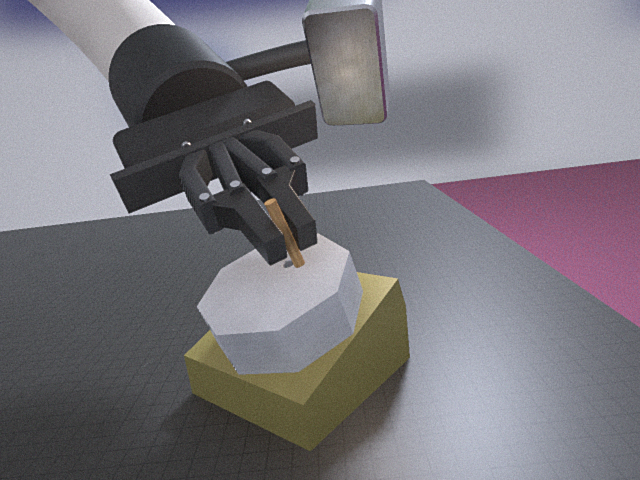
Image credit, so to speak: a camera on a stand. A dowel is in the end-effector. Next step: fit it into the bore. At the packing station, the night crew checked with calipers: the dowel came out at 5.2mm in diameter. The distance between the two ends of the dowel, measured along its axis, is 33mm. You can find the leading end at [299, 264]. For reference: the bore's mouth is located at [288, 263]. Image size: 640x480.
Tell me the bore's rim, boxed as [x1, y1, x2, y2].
[282, 260, 293, 267]

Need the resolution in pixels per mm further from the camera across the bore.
1.1

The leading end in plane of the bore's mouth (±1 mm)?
Yes

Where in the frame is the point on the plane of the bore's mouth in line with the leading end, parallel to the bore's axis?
[300, 264]

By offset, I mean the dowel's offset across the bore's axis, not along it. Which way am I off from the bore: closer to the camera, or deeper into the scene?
Closer to the camera.

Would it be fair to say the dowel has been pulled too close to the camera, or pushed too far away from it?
pulled

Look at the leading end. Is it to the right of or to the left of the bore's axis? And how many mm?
Right, 4.7 mm

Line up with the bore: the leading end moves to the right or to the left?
Left

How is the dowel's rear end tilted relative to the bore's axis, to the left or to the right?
Left
